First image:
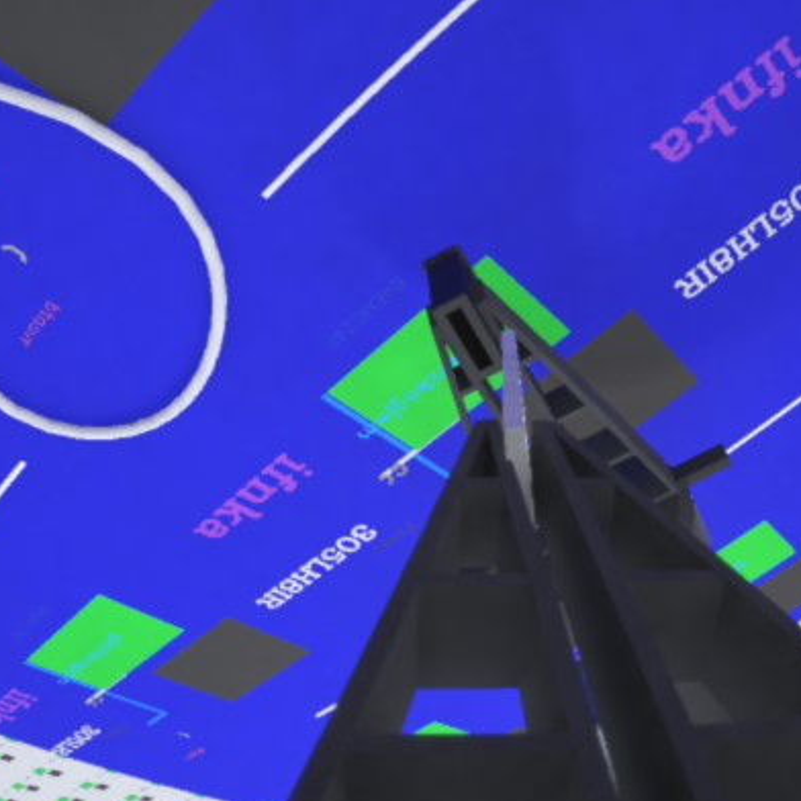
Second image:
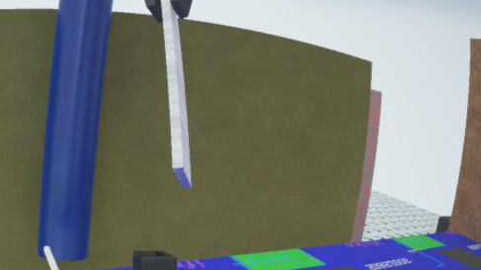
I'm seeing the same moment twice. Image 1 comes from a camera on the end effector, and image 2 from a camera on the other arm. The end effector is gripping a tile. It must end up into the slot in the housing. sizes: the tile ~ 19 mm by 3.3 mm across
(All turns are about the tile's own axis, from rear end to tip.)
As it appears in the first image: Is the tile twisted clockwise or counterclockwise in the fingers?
Counterclockwise

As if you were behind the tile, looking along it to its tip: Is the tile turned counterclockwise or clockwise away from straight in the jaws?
Counterclockwise

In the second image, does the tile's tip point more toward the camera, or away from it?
Toward

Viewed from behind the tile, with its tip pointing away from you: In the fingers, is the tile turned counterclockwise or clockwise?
Counterclockwise
